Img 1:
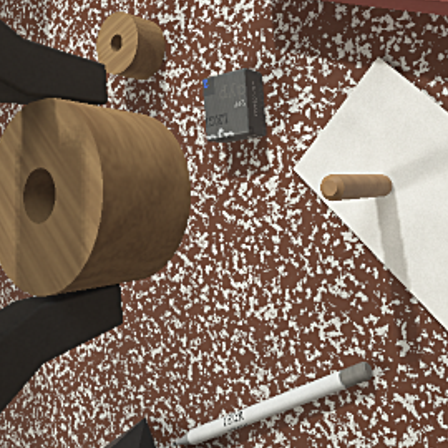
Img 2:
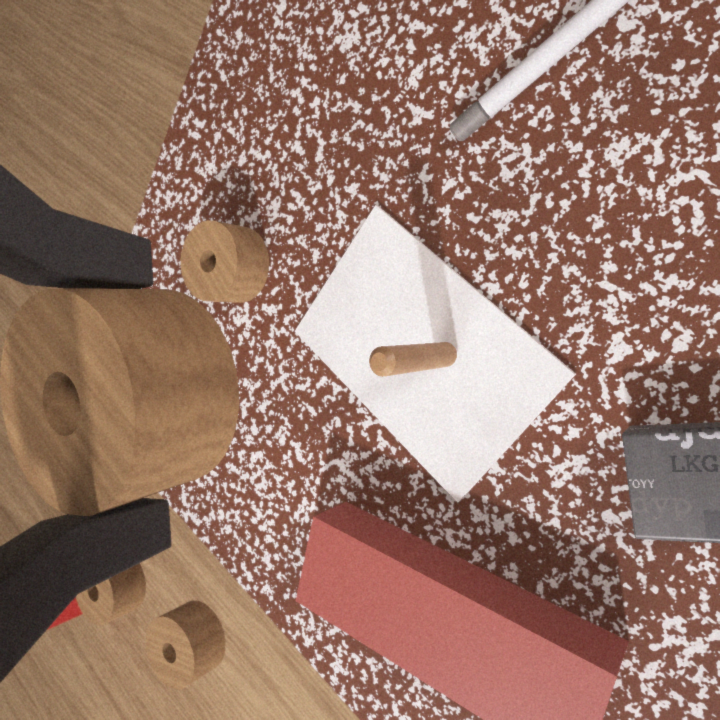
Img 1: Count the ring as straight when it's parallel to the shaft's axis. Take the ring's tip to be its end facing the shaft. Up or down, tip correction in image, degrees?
Up 2.4°
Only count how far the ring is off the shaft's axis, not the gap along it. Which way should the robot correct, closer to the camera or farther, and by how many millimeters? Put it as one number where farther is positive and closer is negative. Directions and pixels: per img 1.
-4.6 mm
